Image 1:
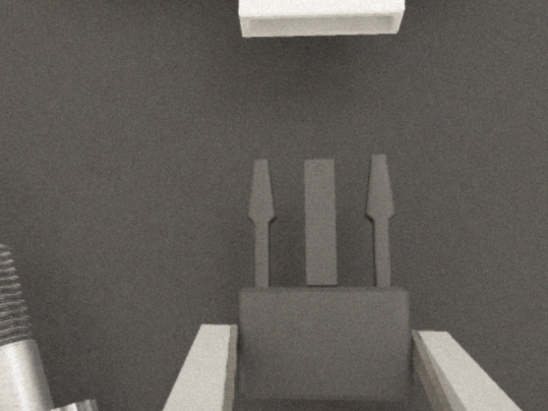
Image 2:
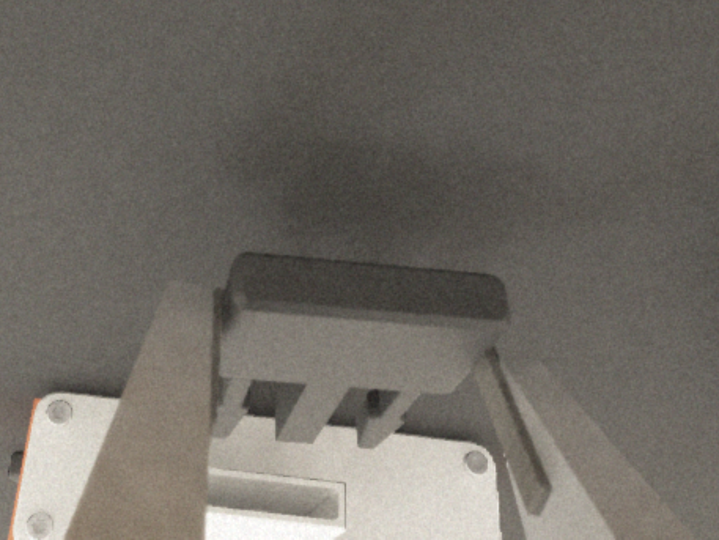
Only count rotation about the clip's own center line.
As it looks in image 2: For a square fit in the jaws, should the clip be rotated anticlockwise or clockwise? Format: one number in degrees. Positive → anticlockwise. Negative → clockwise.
-7

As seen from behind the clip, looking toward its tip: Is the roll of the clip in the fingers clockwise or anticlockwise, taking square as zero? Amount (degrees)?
anticlockwise, 7°
